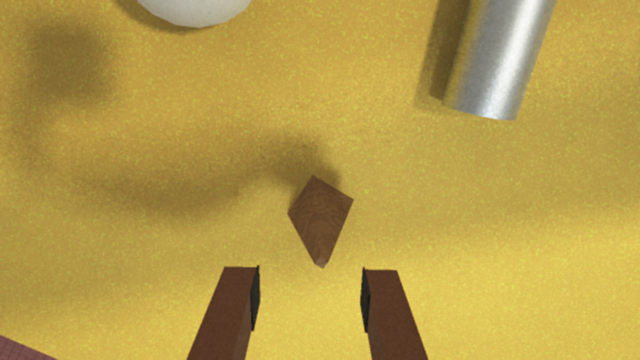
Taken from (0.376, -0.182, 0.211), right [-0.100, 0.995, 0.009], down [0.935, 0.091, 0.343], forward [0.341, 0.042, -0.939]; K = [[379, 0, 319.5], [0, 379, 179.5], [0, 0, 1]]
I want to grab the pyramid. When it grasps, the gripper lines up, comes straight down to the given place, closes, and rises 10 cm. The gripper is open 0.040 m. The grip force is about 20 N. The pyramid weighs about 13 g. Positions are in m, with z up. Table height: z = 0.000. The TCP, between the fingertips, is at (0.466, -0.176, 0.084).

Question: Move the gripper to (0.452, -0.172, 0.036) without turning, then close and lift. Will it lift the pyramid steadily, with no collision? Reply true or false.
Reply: false

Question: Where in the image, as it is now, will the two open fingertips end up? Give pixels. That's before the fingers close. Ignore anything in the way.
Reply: (281, 203) and (360, 205)

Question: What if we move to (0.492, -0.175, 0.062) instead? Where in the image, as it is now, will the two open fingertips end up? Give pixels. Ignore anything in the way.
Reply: (264, 302) and (348, 304)

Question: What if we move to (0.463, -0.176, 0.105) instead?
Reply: (251, 314) and (369, 316)

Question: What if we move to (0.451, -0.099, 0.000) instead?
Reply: (409, 187) and (475, 189)

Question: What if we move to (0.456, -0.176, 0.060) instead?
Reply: (268, 232) and (357, 234)
